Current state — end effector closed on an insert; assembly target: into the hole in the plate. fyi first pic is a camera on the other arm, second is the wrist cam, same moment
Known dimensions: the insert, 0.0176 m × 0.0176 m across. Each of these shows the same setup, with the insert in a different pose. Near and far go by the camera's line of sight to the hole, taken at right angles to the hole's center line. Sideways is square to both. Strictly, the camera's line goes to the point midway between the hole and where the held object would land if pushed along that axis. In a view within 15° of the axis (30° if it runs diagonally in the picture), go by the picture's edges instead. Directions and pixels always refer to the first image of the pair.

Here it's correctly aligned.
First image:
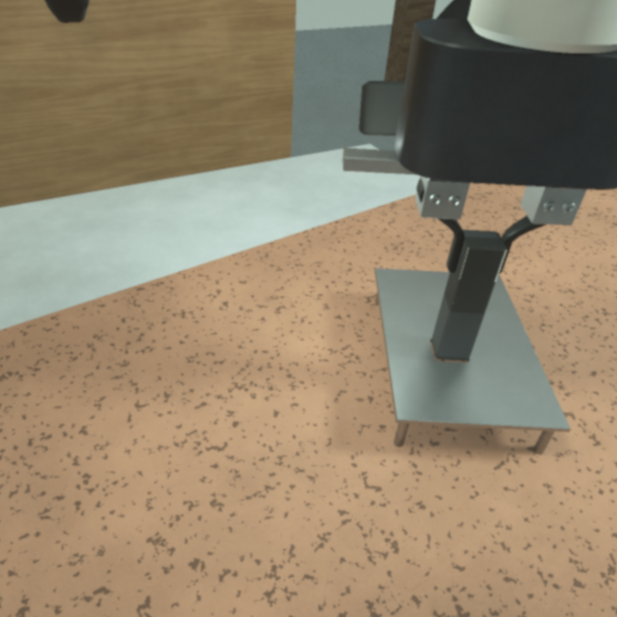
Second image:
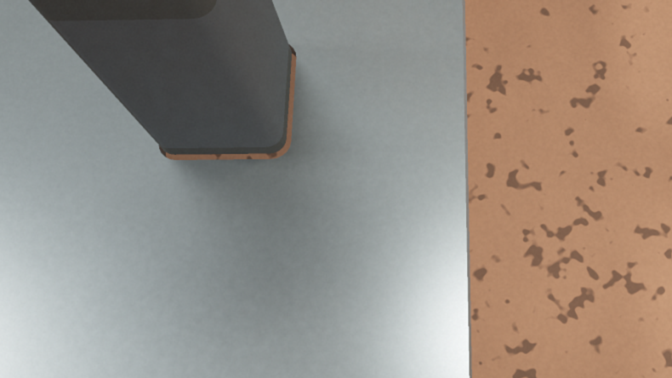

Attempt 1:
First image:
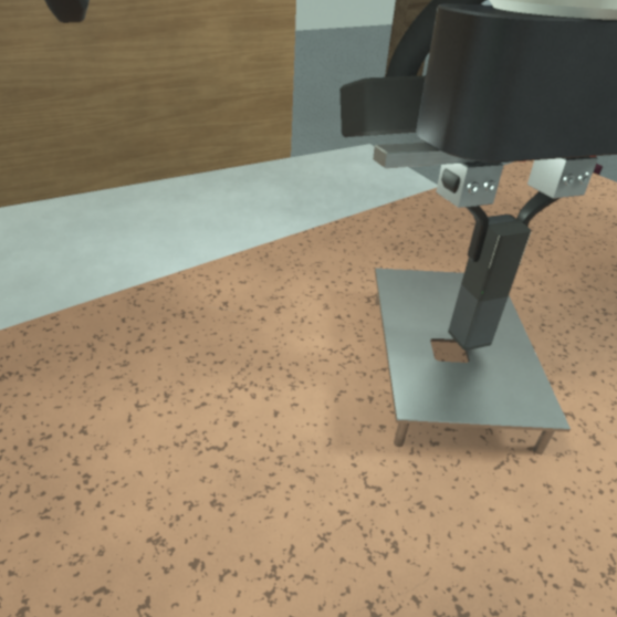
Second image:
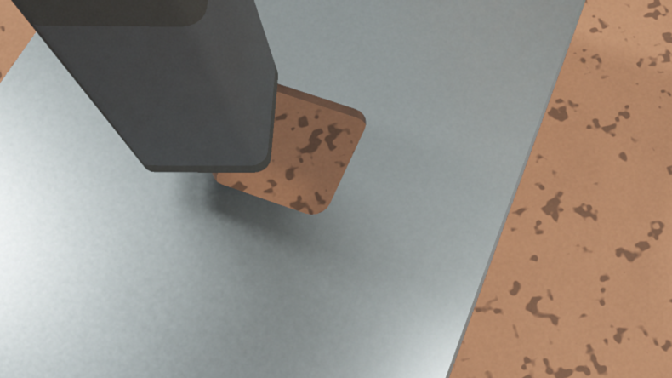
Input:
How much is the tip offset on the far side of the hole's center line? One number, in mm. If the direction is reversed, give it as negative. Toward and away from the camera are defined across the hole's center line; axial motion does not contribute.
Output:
6.1

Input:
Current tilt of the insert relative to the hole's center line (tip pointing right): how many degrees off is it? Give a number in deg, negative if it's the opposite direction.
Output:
0.8
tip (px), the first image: (469, 337)

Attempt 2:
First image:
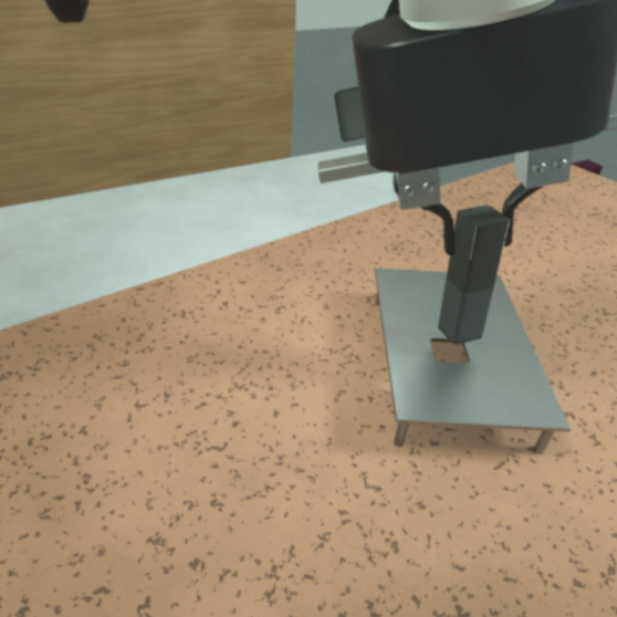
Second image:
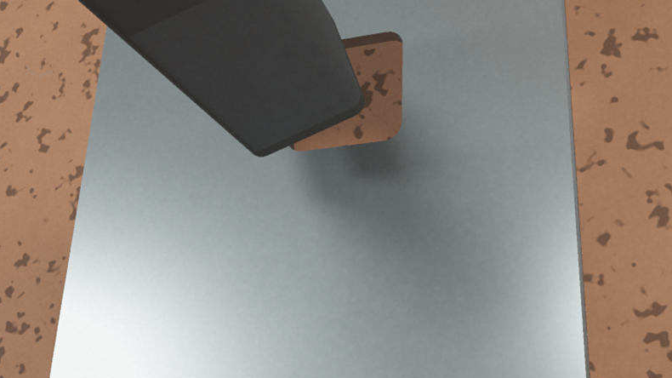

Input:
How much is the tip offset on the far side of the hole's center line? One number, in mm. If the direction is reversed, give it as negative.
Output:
4.8

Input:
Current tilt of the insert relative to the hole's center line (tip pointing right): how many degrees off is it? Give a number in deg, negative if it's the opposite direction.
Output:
4.8
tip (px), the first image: (459, 331)

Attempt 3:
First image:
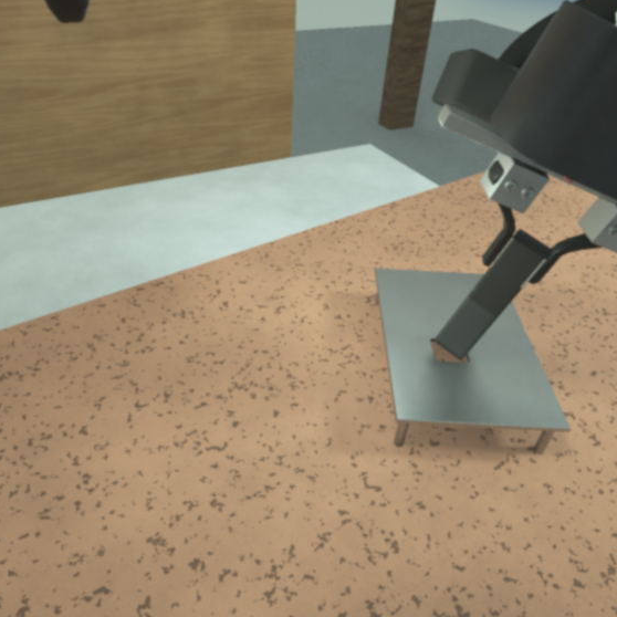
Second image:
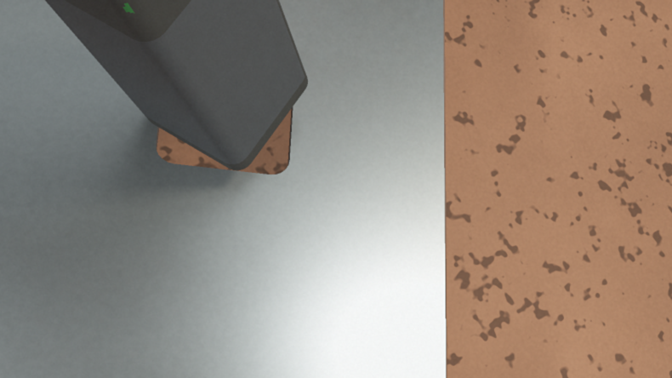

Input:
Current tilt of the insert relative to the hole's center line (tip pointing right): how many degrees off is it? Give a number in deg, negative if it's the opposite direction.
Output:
-18.2
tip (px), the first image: (451, 344)

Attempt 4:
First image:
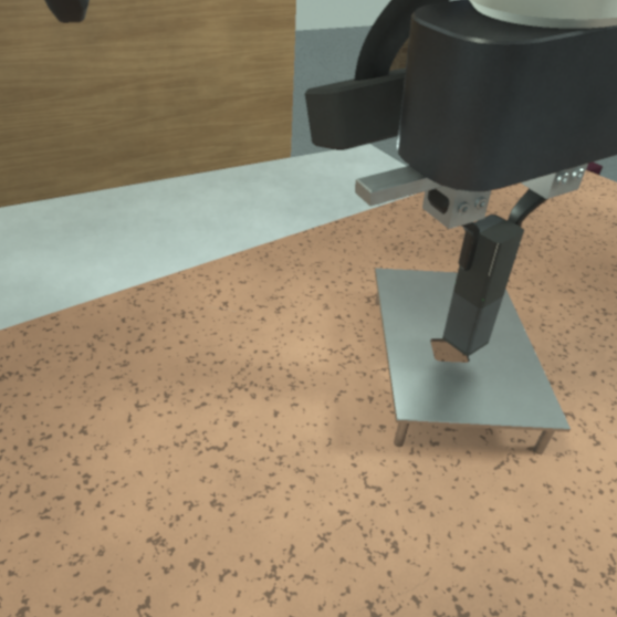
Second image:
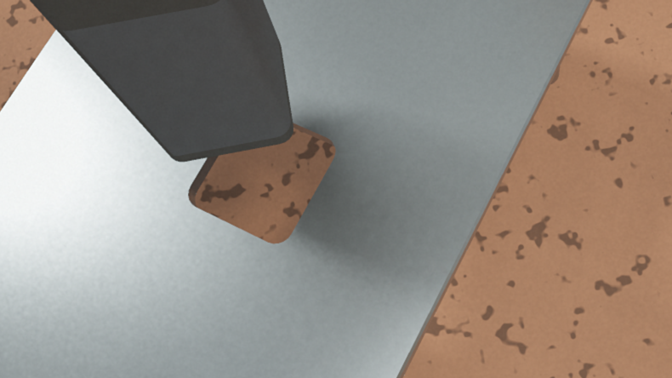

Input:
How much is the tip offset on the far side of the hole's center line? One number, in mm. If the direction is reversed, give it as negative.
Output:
-3.3

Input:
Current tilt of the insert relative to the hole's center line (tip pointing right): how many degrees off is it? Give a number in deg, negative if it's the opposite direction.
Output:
2.1
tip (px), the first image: (465, 339)

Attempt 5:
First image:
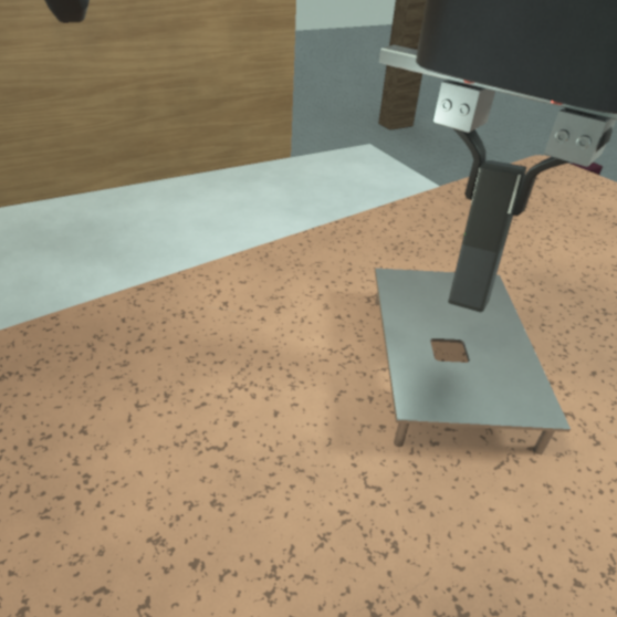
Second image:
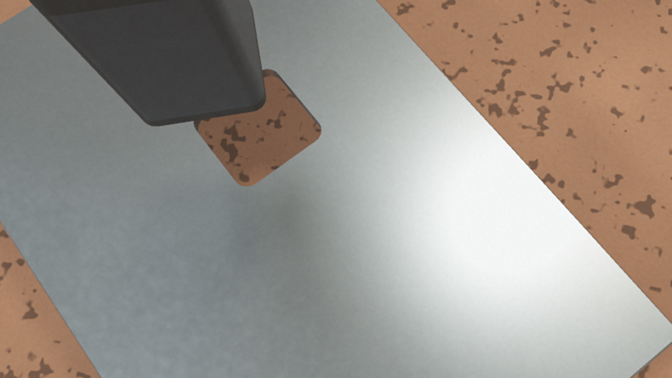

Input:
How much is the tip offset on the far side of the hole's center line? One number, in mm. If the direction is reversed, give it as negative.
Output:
4.5

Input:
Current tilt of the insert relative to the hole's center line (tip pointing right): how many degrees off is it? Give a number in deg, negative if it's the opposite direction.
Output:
2.5
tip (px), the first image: (468, 300)
